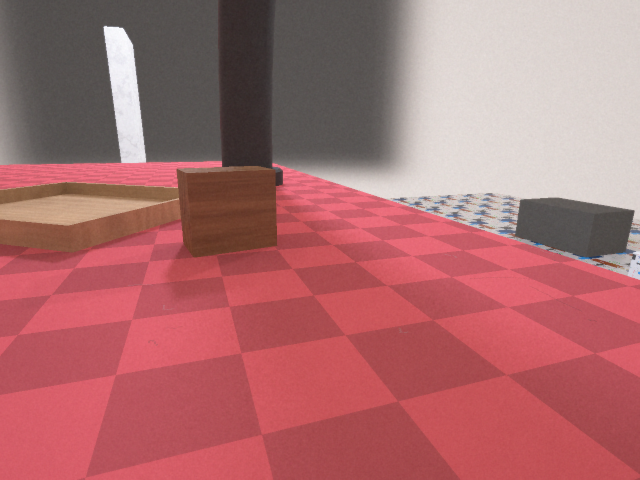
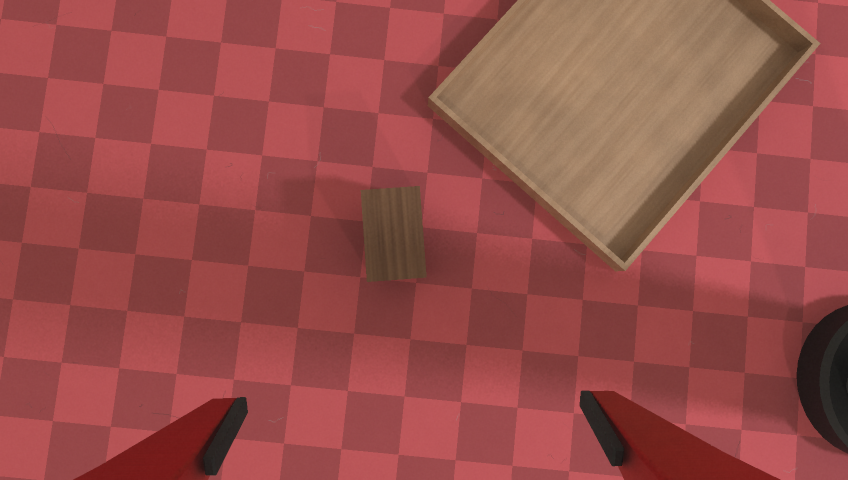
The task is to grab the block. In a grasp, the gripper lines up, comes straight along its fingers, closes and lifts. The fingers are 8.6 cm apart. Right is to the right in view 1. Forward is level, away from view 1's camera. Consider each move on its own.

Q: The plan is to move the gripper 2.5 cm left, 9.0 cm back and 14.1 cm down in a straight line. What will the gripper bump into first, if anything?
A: The block

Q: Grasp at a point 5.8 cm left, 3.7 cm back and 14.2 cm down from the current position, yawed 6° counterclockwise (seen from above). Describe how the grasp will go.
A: It's held firmly, and lifts cleanly.

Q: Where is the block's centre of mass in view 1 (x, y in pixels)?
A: (227, 207)
